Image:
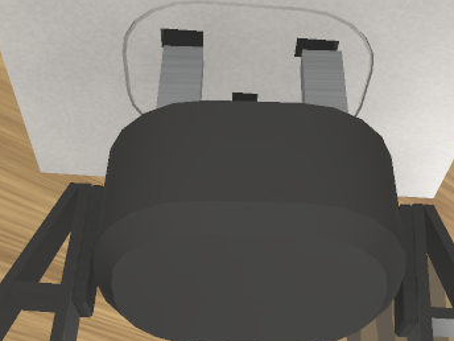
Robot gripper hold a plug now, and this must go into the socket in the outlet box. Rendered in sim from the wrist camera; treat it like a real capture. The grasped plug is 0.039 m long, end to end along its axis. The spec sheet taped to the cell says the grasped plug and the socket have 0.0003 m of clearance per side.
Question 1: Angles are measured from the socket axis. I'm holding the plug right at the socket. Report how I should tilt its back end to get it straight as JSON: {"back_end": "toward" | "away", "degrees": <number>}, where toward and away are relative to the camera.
{"back_end": "away", "degrees": 8}
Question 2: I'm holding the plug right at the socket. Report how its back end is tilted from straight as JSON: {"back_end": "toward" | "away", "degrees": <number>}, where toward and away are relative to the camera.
{"back_end": "toward", "degrees": 8}
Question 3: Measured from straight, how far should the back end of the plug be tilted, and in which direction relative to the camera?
8°, away from the camera
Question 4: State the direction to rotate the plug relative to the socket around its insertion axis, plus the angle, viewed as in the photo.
clockwise, 2°
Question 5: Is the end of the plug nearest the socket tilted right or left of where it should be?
left
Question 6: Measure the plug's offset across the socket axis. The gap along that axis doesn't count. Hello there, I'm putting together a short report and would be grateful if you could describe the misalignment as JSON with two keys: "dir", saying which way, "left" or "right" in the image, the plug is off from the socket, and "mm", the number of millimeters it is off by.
{"dir": "right", "mm": 0.9}
